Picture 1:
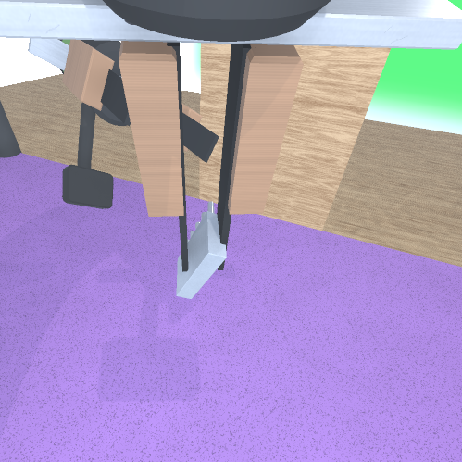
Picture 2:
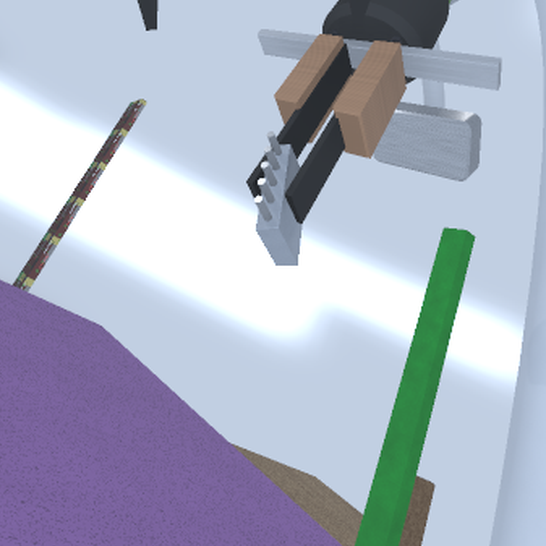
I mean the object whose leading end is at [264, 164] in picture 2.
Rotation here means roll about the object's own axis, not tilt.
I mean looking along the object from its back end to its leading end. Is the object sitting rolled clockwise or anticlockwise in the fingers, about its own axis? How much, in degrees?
Clockwise, 23 degrees

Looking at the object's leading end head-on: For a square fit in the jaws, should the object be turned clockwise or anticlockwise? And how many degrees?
Clockwise, 23 degrees

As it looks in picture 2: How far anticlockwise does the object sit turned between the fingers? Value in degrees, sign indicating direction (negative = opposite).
23
